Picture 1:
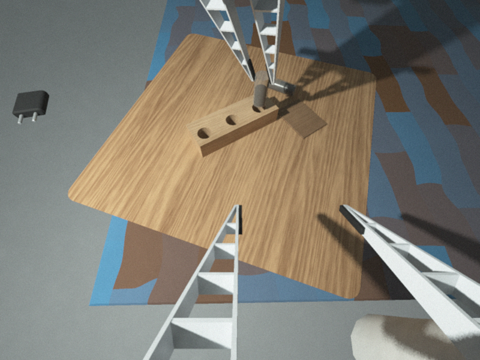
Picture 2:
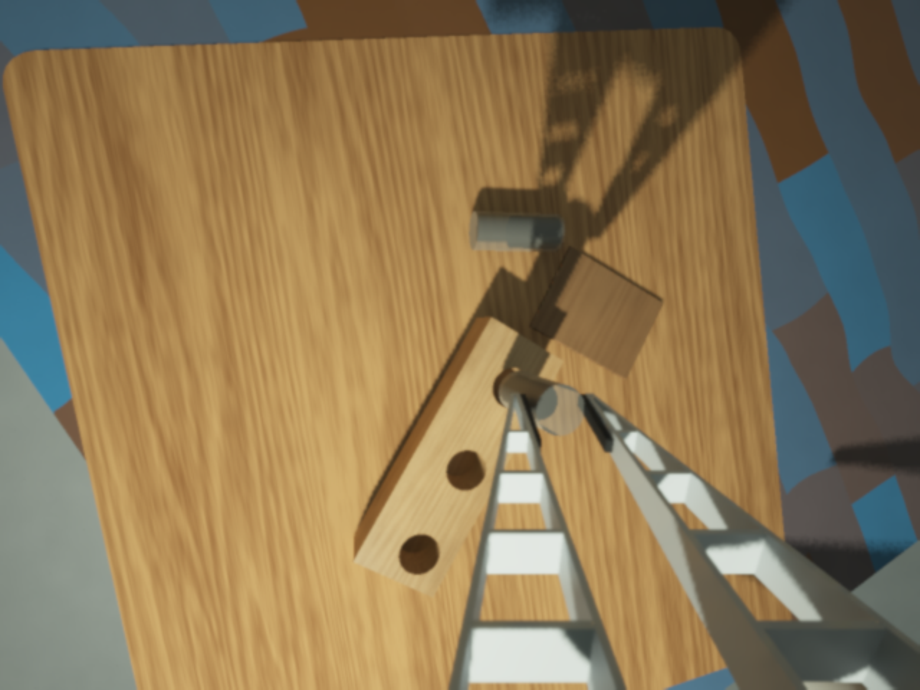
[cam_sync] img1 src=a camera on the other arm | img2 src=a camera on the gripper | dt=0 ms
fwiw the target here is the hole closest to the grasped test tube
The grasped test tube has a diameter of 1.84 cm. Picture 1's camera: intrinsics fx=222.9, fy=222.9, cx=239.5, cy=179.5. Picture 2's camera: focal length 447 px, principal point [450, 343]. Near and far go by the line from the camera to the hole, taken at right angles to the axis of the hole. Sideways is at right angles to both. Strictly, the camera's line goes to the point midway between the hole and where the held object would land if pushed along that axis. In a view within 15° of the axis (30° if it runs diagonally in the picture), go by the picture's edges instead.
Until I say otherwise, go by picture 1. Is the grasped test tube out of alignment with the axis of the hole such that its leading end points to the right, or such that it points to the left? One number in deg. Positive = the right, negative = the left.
0
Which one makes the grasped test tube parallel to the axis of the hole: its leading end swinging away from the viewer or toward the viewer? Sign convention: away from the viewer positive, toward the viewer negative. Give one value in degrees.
0
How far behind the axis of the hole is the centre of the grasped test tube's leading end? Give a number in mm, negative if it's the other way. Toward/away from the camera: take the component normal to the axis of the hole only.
0.0
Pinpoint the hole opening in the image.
[258, 107]
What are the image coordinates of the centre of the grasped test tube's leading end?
[259, 103]
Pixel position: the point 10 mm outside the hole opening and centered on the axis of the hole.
[259, 102]
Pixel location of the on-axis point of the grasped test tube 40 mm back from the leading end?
[262, 78]
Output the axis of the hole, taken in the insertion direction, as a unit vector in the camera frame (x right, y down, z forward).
[-0.02, 0.46, 0.89]
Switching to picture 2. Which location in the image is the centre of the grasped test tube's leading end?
[517, 390]
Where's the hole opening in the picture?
[512, 388]
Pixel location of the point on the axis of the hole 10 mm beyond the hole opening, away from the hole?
[519, 391]
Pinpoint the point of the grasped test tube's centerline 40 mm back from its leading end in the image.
[555, 407]
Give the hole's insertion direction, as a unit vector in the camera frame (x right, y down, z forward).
[-0.20, -0.05, 0.98]
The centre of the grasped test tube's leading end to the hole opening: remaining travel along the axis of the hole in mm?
7.7 mm
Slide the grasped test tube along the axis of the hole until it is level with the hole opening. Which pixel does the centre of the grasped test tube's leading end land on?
[512, 388]
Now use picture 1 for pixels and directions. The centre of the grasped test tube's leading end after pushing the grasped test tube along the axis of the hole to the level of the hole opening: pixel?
[258, 107]
